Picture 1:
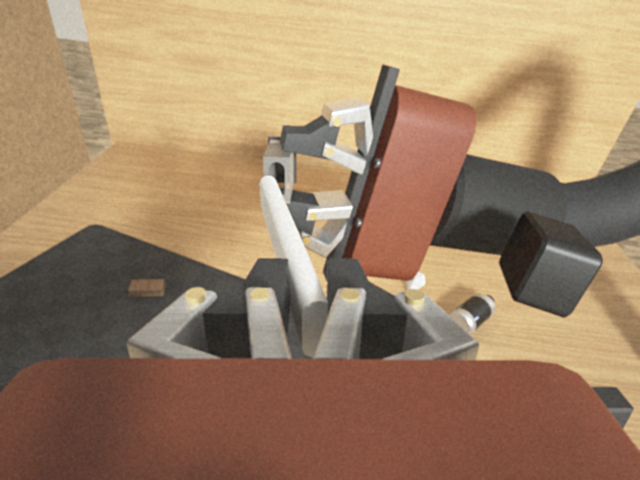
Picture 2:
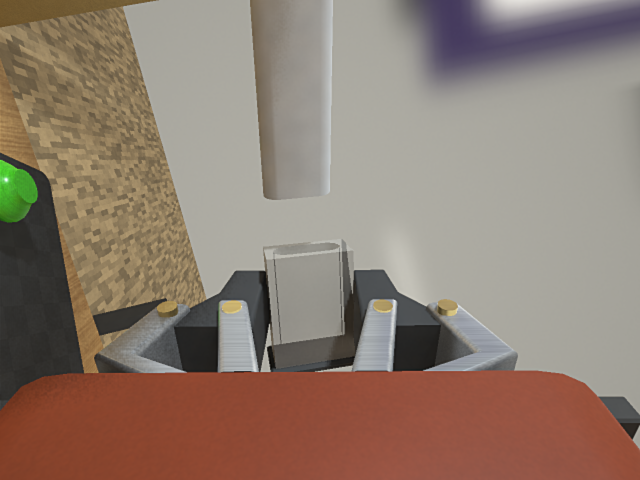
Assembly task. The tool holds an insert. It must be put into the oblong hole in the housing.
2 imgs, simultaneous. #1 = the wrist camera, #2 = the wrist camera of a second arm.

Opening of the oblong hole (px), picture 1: (276, 180)
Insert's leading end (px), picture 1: (268, 195)
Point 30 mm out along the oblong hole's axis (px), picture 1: (270, 204)
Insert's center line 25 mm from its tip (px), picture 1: (276, 217)
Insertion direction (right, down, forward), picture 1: [0.00, -0.47, 0.88]
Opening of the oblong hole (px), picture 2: (306, 248)
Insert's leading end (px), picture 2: (296, 192)
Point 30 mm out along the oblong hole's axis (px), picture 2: (300, 138)
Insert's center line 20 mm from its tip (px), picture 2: (295, 118)
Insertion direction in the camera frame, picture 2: [0.05, 0.96, 0.27]
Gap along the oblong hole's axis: 15.5 mm
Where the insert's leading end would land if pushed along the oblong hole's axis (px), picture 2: (300, 246)
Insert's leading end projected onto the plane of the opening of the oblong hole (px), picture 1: (272, 183)
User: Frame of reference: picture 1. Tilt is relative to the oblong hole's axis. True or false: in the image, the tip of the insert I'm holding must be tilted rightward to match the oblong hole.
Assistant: True
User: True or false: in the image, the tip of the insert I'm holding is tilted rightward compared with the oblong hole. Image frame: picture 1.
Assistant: False
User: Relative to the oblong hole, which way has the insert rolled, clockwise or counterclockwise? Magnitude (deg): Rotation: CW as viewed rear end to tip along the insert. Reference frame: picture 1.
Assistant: 2 degrees counterclockwise
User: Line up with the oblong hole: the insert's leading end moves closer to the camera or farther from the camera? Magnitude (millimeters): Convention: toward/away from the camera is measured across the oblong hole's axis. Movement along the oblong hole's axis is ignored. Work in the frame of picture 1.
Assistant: 2.0 mm closer
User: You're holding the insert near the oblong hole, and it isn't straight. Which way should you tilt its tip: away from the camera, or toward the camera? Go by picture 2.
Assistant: toward
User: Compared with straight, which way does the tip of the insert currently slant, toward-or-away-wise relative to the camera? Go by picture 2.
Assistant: Away from the camera
